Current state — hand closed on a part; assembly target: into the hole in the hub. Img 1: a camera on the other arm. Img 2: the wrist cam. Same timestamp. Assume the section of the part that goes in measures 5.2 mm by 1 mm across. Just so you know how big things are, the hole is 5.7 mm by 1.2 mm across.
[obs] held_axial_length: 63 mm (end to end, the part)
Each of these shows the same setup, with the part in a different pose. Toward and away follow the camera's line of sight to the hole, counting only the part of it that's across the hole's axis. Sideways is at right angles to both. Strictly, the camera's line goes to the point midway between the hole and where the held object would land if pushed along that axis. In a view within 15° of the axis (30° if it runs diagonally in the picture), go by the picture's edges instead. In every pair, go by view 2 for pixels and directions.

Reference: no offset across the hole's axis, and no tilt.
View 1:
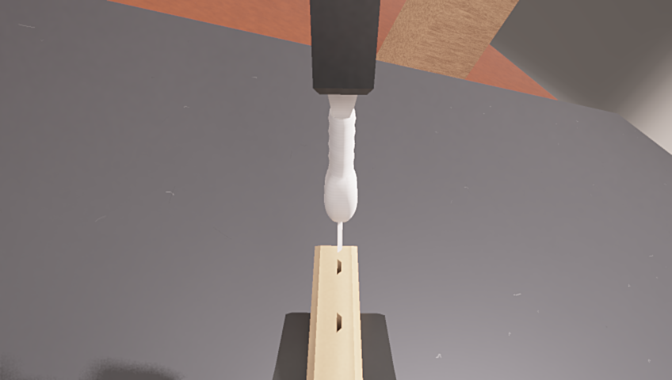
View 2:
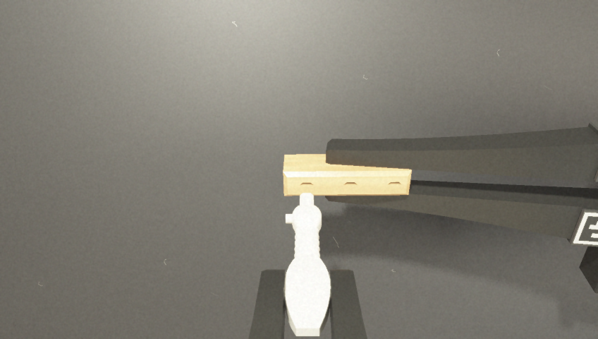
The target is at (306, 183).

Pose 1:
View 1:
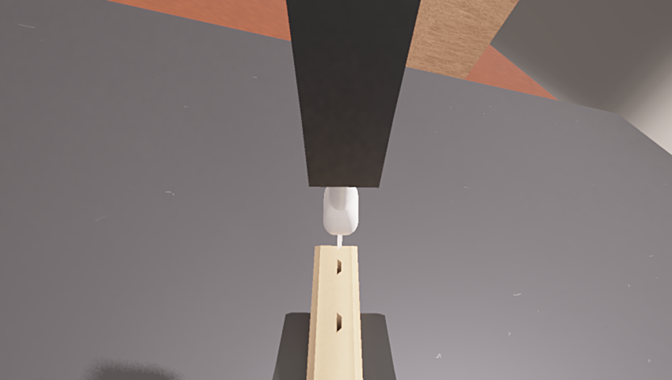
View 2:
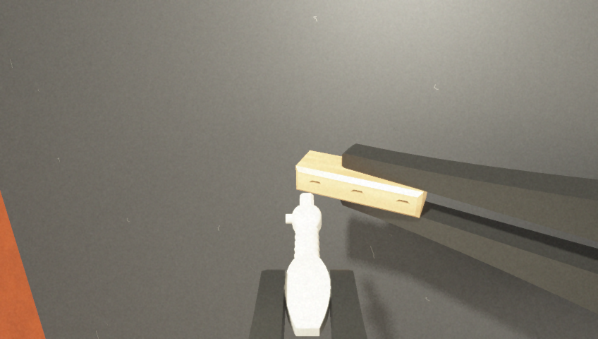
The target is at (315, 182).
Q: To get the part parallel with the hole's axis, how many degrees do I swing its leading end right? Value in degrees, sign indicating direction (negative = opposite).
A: 19.9

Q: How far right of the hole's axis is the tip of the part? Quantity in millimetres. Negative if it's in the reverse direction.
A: 0.1

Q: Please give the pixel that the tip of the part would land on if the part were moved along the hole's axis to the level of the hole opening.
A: (315, 182)

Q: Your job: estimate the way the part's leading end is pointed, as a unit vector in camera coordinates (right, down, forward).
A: [0.01, -0.50, 0.87]

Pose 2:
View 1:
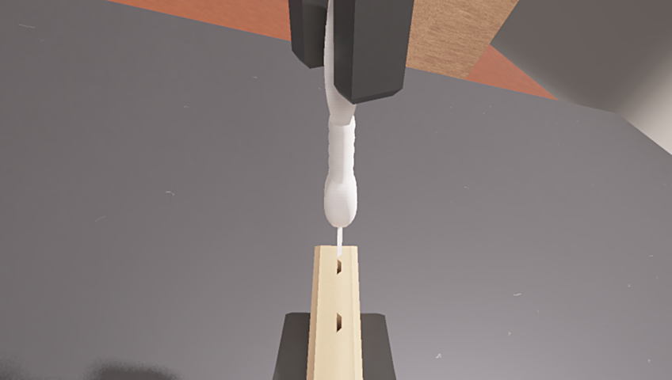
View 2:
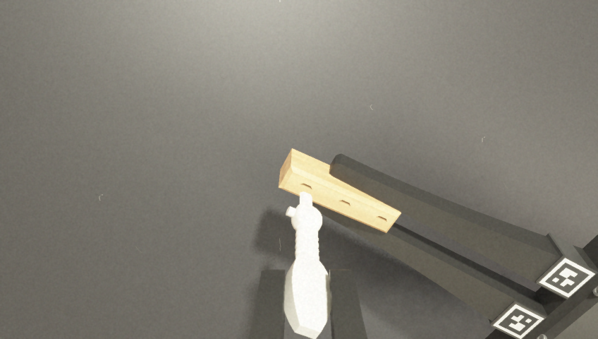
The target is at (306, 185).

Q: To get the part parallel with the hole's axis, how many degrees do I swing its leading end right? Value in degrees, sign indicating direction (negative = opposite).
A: 0.0

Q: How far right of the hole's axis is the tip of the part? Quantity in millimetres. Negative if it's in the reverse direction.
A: 0.0

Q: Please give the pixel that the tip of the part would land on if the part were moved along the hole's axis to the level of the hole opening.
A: (306, 185)

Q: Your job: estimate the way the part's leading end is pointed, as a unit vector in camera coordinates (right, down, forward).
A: [0.01, -0.50, 0.87]

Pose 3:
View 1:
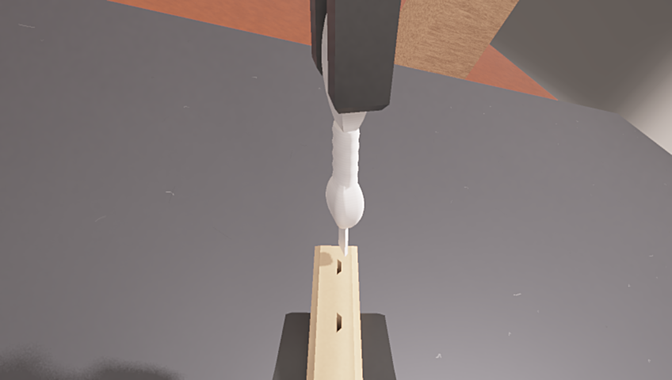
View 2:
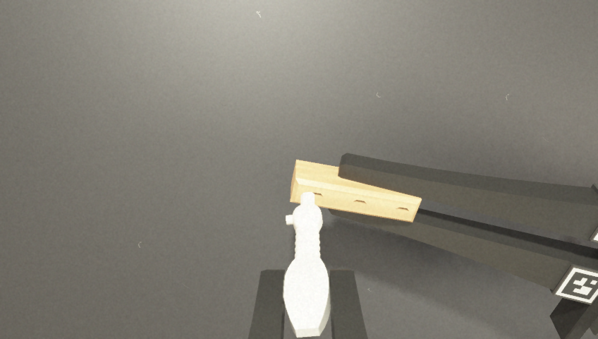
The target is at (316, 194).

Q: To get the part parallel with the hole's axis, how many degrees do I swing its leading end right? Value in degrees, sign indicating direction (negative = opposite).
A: -0.2

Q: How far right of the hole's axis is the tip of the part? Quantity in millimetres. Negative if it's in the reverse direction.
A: -3.5

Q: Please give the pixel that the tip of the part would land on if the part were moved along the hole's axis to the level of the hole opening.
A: (307, 190)

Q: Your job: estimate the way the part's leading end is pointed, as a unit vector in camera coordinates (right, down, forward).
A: [0.02, -0.50, 0.86]

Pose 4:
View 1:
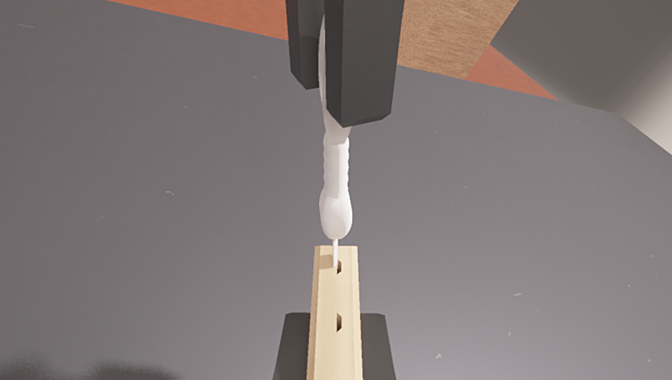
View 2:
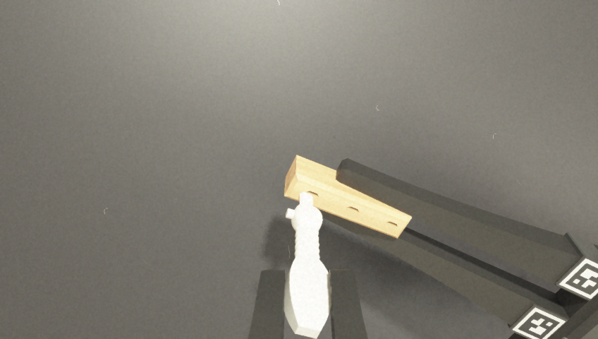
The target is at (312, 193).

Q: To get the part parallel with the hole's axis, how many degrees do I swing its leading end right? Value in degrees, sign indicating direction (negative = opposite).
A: 0.0

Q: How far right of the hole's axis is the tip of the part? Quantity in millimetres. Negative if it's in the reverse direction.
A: -2.4

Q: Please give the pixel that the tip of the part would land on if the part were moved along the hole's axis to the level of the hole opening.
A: (306, 193)

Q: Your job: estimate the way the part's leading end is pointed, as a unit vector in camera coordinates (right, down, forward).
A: [0.01, -0.50, 0.87]

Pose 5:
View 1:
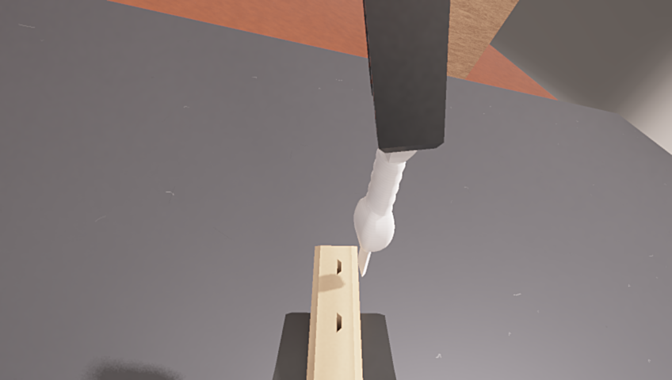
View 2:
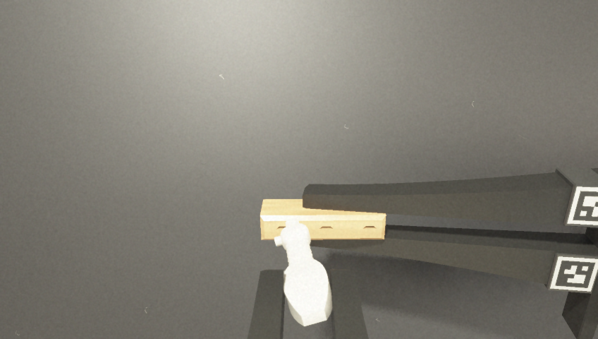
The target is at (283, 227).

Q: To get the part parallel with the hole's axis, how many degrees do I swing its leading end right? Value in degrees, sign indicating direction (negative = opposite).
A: 6.3

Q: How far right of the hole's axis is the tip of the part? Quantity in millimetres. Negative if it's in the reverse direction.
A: 3.0

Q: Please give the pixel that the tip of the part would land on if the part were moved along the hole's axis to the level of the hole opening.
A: (291, 215)

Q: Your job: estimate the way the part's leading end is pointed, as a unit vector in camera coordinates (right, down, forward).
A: [-0.11, -0.27, 0.96]
